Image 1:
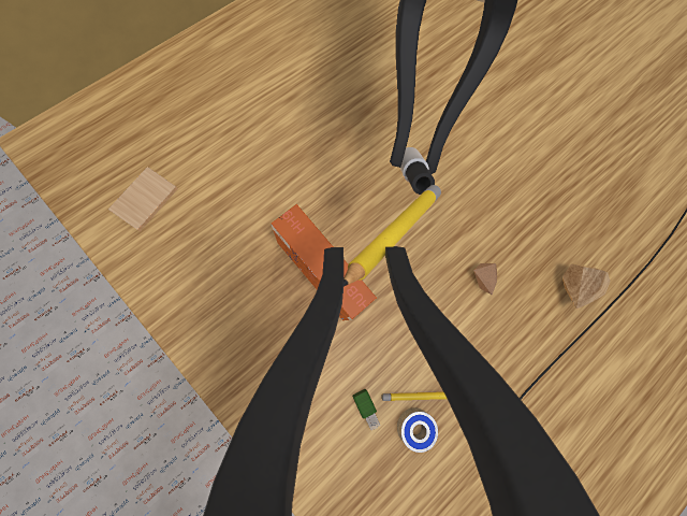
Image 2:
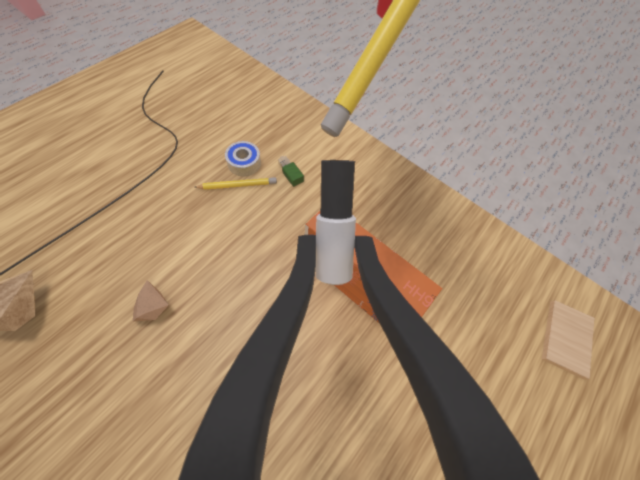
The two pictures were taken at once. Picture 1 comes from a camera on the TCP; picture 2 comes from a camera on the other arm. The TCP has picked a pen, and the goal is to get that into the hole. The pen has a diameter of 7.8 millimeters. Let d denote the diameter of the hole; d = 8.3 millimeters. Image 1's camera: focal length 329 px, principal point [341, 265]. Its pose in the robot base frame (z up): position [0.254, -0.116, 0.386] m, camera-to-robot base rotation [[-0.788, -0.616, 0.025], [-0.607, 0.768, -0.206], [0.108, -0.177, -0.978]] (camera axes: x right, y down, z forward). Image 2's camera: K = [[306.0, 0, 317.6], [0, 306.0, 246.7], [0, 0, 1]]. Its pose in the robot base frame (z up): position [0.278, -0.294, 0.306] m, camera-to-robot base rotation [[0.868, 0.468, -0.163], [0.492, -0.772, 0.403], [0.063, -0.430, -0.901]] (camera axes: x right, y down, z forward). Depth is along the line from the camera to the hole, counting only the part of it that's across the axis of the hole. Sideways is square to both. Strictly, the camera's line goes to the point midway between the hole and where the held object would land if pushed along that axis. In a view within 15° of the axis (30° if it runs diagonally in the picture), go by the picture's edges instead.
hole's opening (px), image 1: [423, 184]
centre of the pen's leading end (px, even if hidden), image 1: [434, 191]
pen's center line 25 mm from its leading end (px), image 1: [417, 208]
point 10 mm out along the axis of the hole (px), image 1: [427, 190]
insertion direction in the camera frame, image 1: [0.00, -0.57, 0.82]
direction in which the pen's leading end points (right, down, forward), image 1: [0.52, -0.49, 0.70]
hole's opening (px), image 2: [338, 160]
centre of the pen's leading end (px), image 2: [328, 132]
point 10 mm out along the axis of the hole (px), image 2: [339, 132]
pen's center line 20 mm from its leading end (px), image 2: [358, 82]
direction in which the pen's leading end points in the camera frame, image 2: [-0.53, 0.83, 0.16]
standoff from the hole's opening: 9.8 mm
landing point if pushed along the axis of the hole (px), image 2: [327, 160]
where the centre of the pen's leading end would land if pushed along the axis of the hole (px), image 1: [430, 184]

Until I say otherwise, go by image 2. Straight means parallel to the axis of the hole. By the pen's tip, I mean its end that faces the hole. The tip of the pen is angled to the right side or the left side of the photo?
It is angled to the left side.

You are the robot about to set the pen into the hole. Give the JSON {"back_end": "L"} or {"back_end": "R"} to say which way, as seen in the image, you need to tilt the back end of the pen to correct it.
{"back_end": "L"}

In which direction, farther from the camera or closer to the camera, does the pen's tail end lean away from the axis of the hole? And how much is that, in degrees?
10° farther
